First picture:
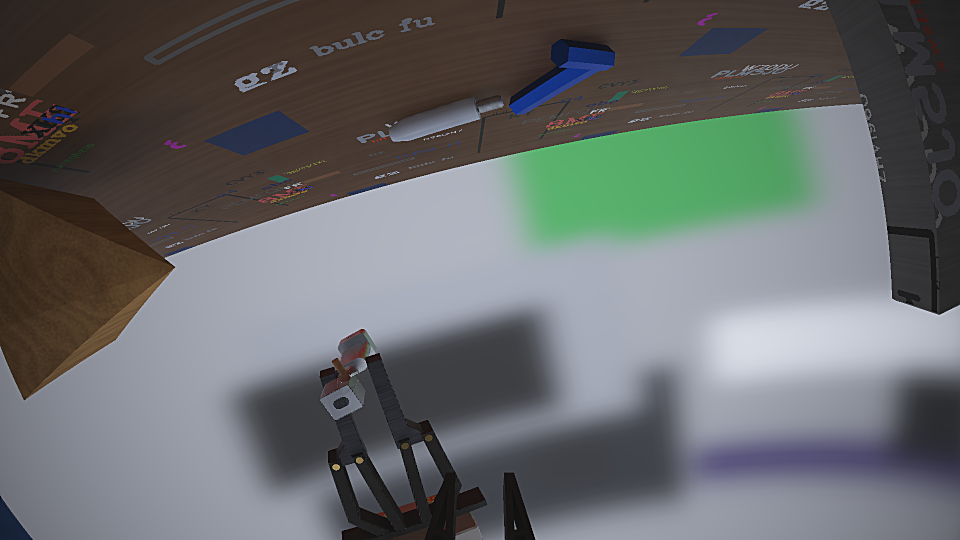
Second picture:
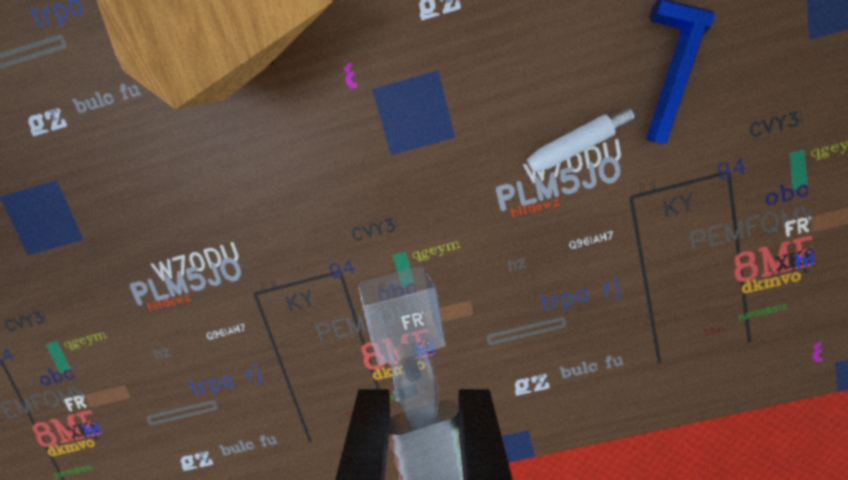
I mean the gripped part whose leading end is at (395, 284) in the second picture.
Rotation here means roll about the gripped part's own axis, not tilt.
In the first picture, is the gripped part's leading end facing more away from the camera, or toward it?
Toward
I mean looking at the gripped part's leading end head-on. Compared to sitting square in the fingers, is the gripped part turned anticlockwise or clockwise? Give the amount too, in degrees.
15° anticlockwise
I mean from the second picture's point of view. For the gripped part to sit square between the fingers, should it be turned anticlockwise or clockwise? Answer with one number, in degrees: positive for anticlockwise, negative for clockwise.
-15
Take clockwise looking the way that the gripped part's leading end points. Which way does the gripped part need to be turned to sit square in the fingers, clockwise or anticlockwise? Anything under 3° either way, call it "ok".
Anticlockwise
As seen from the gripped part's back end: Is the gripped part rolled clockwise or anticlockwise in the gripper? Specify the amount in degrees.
15° clockwise
